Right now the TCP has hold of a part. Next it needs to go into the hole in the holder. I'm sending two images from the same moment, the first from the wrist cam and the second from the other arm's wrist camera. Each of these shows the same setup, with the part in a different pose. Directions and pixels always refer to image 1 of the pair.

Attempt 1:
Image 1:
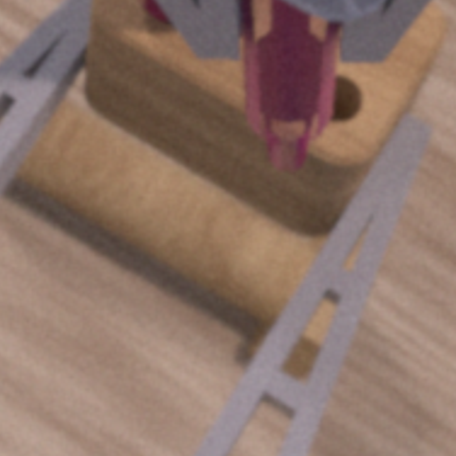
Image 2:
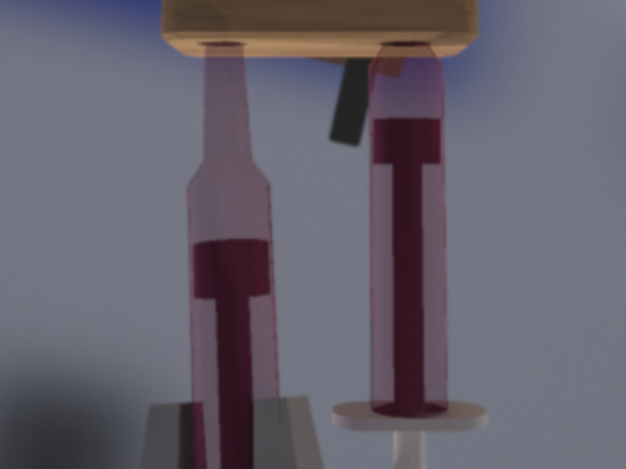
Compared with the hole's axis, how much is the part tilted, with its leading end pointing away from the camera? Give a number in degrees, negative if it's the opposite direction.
10
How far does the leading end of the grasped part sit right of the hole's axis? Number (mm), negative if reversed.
-3.3
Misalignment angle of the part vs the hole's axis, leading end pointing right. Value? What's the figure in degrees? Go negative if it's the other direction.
5
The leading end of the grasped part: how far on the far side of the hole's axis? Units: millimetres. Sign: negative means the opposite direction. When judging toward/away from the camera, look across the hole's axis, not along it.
-10.4

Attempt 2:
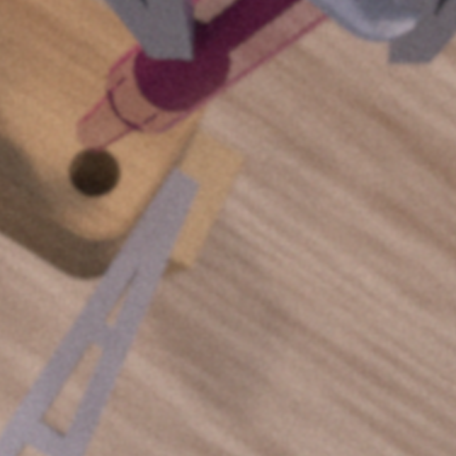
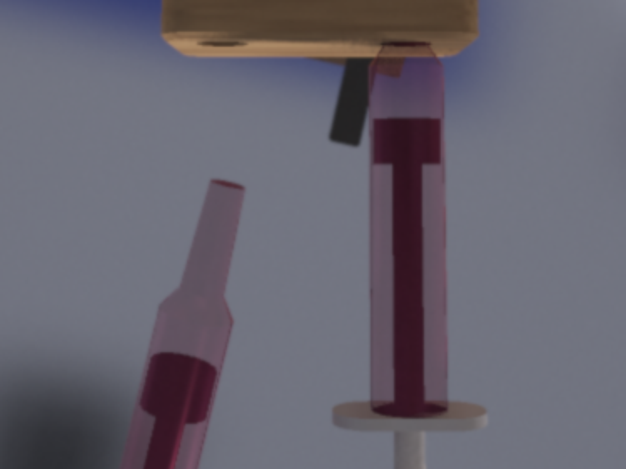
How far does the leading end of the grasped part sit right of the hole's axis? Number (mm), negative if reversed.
-1.4
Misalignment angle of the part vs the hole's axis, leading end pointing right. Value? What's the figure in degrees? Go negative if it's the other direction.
-15
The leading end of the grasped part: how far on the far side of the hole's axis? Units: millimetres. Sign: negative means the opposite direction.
-0.9

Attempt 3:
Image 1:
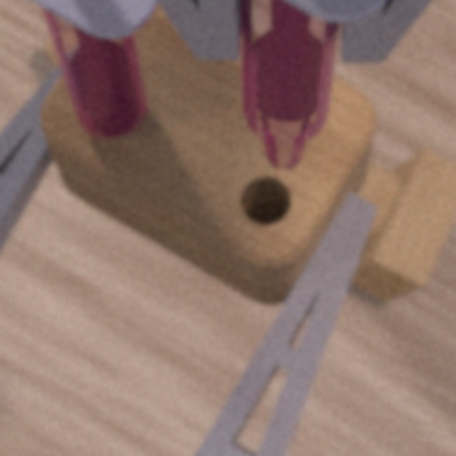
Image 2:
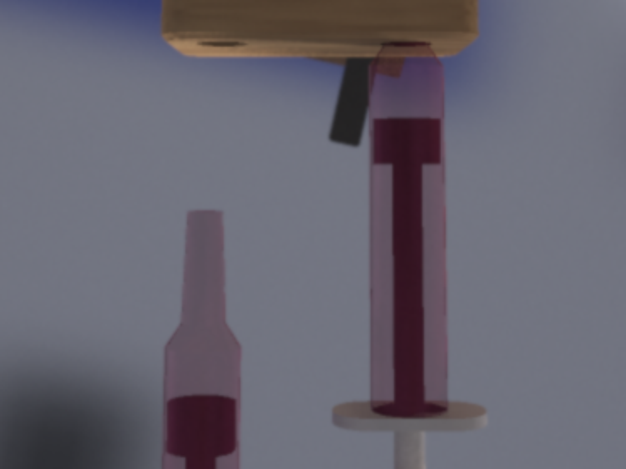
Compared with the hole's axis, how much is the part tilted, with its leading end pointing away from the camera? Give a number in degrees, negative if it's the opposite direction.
0
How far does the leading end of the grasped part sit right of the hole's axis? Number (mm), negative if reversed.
2.2
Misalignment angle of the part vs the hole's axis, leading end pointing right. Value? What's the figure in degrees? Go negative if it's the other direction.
0
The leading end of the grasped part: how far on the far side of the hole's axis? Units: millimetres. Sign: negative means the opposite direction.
-0.2

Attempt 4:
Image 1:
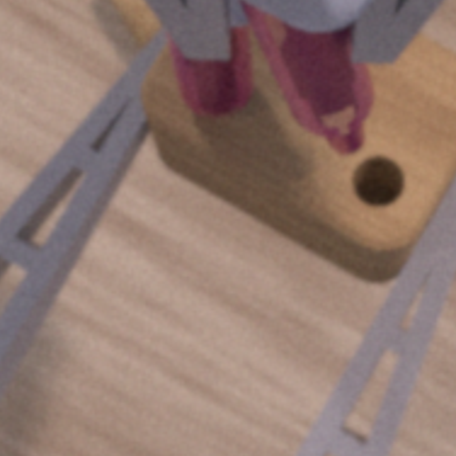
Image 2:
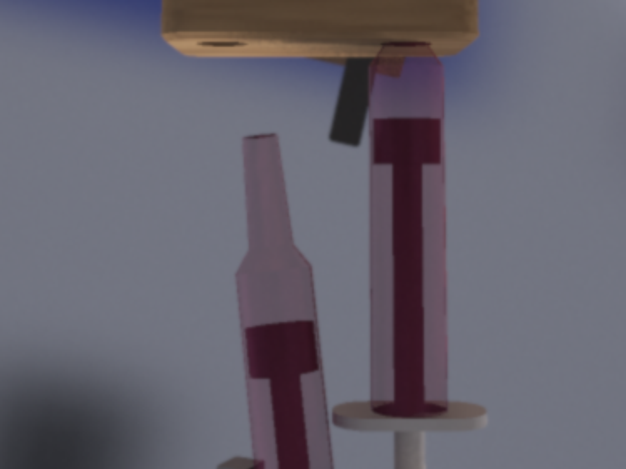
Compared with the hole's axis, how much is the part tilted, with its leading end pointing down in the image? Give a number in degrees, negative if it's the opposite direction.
0
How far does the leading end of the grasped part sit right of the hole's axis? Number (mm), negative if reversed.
-4.4
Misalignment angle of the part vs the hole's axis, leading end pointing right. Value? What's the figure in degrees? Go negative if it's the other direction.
7
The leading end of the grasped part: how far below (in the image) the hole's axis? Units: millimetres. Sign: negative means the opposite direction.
-2.6

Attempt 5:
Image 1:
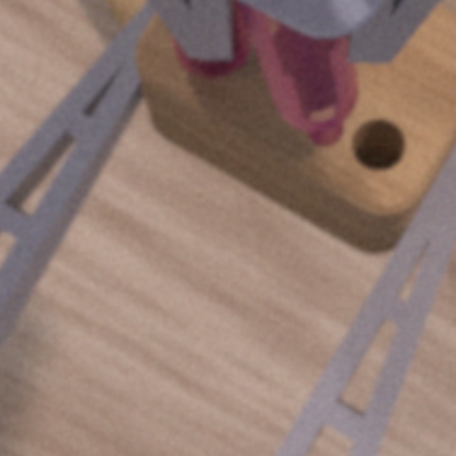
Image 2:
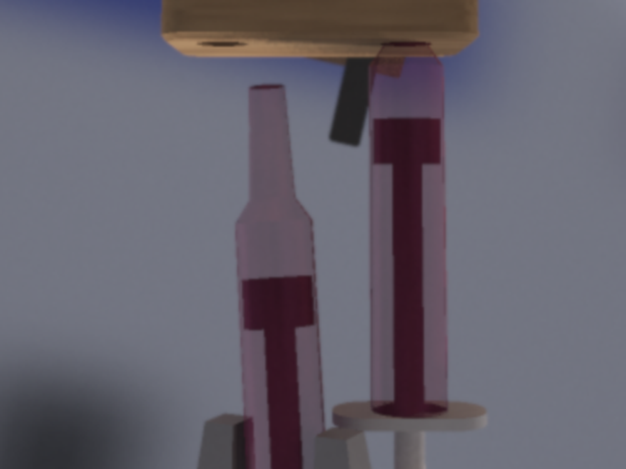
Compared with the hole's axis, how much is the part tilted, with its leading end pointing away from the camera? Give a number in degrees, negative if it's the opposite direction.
3
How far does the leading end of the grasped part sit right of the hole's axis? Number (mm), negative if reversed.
-6.9
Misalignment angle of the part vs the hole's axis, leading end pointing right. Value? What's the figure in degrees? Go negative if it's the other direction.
5
